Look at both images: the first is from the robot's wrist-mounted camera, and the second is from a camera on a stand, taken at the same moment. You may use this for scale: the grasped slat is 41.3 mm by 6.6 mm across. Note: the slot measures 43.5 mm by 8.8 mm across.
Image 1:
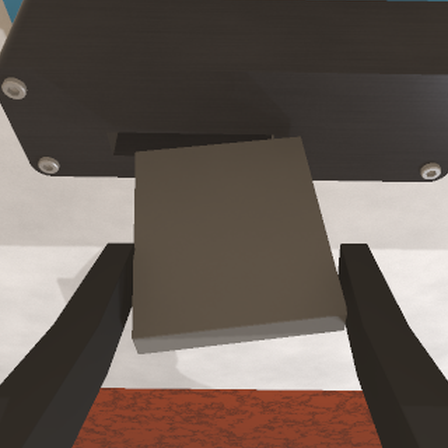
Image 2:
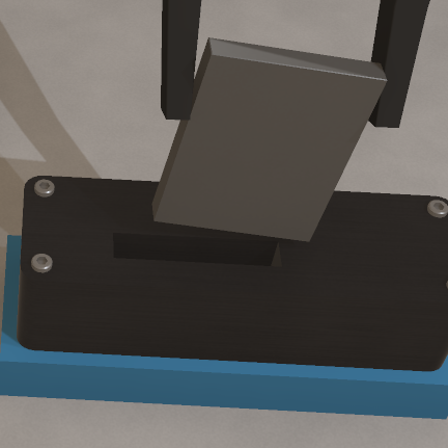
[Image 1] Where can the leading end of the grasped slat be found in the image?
x=219, y=153
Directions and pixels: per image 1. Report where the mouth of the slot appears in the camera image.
x=191, y=145
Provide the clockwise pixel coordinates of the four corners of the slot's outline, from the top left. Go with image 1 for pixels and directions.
x=106, y=132, x=273, y=134, x=272, y=158, x=113, y=155
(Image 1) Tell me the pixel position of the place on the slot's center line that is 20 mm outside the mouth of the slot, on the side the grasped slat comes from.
x=185, y=204
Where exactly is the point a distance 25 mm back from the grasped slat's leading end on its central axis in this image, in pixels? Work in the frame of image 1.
x=228, y=228
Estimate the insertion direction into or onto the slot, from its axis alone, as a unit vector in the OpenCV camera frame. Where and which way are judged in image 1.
[0.01, -0.83, 0.56]
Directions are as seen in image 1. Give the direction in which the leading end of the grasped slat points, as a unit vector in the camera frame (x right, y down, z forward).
[-0.12, -0.78, 0.62]
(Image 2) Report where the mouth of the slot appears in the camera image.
x=196, y=249
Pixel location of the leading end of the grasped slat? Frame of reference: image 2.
x=230, y=223
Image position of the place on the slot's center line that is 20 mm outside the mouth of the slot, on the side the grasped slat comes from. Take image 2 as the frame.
x=208, y=195
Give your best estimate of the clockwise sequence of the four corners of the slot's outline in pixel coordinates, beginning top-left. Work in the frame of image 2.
x=113, y=232, x=278, y=241, x=281, y=266, x=113, y=257
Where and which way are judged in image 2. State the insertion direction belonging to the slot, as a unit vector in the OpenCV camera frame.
[-0.03, 0.64, 0.76]
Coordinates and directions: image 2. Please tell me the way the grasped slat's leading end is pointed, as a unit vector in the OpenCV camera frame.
[-0.16, 0.69, 0.71]
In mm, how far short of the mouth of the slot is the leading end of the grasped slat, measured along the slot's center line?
6.4 mm
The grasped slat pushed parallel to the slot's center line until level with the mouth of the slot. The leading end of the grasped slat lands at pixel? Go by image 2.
x=226, y=239
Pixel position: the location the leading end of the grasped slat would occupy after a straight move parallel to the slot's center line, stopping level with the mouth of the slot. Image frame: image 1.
x=220, y=135
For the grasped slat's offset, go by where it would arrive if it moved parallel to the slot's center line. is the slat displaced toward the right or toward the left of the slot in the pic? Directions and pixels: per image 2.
toward the right
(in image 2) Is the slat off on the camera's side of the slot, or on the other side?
the other side
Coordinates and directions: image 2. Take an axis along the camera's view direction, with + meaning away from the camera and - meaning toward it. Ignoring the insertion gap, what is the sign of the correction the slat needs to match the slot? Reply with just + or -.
-
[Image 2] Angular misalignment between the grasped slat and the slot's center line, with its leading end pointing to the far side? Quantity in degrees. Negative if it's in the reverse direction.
-6
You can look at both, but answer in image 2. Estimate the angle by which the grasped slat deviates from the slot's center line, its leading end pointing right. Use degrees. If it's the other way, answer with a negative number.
-6
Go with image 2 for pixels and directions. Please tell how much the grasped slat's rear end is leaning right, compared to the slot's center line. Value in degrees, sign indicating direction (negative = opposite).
+6
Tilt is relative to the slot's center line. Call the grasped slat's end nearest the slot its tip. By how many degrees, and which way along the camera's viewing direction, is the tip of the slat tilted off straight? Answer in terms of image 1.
5° away from the camera
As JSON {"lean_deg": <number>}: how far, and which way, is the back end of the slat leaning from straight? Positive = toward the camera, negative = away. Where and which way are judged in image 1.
{"lean_deg": 5}
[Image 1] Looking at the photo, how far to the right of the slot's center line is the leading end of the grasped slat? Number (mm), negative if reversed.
+7.5
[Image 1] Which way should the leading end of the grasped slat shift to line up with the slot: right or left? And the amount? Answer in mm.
left, 7.5 mm
